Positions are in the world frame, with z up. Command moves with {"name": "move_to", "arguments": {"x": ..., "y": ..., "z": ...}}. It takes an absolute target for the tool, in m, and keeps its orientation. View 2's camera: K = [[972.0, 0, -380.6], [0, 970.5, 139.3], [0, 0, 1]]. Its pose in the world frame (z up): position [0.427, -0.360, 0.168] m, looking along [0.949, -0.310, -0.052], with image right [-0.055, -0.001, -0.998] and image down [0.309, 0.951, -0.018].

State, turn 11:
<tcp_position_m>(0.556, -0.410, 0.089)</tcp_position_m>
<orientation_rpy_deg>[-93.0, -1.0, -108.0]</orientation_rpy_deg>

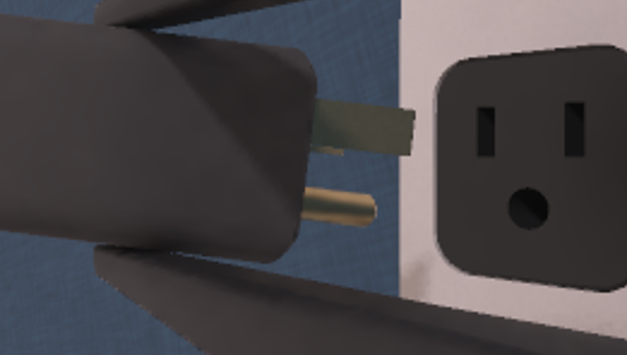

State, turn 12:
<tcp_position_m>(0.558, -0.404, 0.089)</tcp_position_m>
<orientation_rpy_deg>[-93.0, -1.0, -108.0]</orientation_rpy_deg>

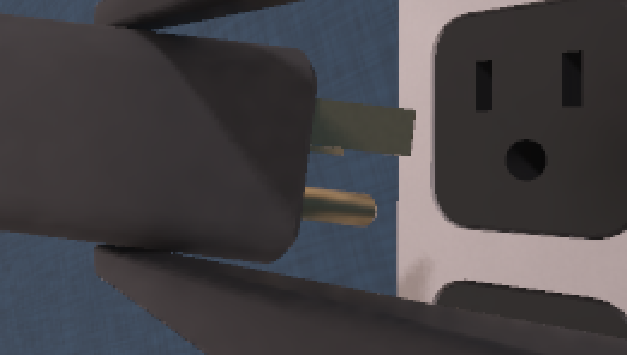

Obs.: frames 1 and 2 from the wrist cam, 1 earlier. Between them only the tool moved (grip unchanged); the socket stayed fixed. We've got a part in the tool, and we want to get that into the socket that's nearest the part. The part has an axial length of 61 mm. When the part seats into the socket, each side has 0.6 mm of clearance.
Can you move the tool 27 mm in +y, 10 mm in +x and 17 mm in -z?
{"name": "move_to", "arguments": {"x": 0.568, "y": -0.377, "z": 0.072}}
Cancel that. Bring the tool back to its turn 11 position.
{"name": "move_to", "arguments": {"x": 0.556, "y": -0.410, "z": 0.089}}
